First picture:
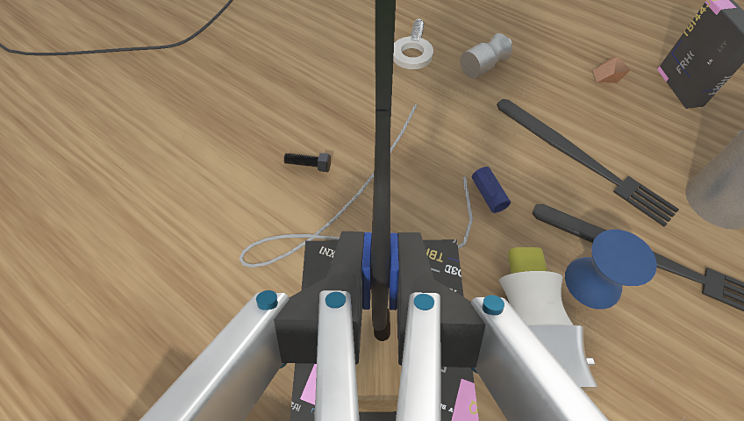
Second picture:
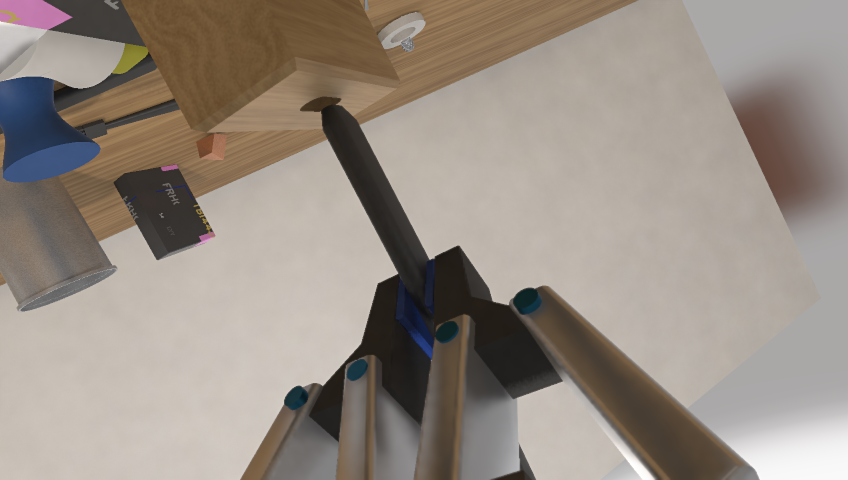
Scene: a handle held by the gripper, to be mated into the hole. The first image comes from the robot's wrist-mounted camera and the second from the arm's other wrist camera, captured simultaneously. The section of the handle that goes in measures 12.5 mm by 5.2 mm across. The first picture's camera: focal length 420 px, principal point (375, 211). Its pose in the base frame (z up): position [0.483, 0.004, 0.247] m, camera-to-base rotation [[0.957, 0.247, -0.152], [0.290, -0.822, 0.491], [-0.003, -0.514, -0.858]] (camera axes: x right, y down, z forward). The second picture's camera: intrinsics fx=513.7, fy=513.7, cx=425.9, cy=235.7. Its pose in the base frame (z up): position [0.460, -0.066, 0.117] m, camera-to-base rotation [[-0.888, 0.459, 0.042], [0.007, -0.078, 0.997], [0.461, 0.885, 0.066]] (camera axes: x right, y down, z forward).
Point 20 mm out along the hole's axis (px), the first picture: (382, 306)
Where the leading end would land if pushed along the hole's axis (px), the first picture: (379, 318)
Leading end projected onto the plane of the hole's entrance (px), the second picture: (328, 102)

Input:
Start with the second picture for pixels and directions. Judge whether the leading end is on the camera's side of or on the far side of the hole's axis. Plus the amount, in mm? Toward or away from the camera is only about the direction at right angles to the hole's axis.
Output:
1.4 mm to the far side

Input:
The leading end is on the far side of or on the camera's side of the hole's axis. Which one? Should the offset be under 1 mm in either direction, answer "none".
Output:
Far side
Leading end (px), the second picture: (331, 108)
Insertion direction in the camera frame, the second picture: [-0.46, -0.89, -0.07]
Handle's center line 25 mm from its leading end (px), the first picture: (379, 294)
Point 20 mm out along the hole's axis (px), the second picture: (364, 186)
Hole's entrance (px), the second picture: (321, 104)
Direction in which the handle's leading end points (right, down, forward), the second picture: [-0.46, -0.89, -0.07]
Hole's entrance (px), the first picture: (381, 323)

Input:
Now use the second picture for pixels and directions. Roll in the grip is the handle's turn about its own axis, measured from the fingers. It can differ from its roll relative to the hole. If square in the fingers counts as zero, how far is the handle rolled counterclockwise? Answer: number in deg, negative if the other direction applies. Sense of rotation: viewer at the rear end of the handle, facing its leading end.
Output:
0
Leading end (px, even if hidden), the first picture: (379, 317)
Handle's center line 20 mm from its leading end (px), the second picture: (373, 188)

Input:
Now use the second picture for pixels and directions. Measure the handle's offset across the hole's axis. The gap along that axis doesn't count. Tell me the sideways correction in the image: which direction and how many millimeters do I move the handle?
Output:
Left, 1.6 mm
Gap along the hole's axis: 1.4 mm
